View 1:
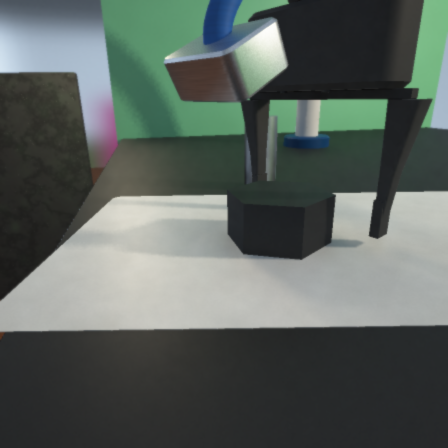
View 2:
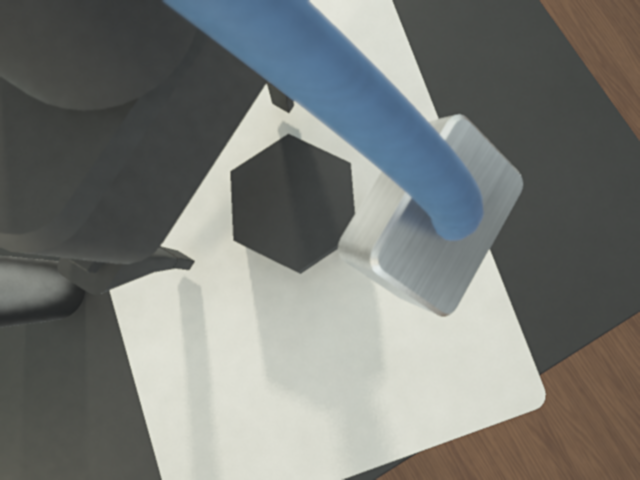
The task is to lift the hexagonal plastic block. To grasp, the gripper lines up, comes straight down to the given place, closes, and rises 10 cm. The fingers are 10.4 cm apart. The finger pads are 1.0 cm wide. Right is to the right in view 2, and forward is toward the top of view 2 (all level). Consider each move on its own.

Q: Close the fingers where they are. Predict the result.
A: A finger catches its edge, and pushes it aside.

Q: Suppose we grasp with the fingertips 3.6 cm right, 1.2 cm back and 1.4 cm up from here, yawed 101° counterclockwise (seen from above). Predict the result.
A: It's held firmly, and lifts cleanly.

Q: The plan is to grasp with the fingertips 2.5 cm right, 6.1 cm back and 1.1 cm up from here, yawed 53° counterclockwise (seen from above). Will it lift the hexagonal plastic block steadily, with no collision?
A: No

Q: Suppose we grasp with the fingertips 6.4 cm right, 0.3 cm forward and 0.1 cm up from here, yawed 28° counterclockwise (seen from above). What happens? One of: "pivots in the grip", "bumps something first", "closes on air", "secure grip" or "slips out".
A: slips out

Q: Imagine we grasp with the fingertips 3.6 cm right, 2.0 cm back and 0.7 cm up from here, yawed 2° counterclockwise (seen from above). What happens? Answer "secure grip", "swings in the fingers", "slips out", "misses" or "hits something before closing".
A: secure grip

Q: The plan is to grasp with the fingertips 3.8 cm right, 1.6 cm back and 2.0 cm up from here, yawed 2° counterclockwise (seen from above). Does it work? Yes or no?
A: Yes

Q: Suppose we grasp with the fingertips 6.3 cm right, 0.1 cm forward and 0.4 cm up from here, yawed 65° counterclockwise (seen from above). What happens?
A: It slips out as the fingers close.

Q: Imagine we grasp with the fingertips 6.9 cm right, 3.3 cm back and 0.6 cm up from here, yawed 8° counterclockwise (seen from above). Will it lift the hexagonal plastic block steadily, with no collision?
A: No.

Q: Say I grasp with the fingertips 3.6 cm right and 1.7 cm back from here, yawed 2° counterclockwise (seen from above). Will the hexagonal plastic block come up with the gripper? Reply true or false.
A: true

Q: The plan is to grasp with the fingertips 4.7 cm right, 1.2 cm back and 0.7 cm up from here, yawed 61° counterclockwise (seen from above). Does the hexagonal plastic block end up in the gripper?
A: Yes.
